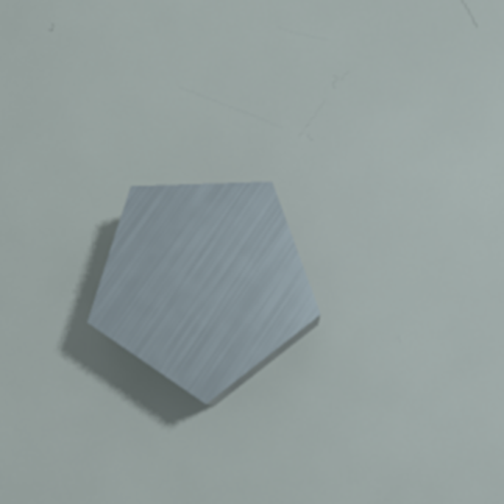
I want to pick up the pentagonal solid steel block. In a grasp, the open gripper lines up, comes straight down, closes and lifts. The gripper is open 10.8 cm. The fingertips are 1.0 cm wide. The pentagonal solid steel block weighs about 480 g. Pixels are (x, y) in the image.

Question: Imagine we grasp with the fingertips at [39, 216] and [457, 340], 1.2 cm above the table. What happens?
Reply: It's held firmly, and lifts cleanly.
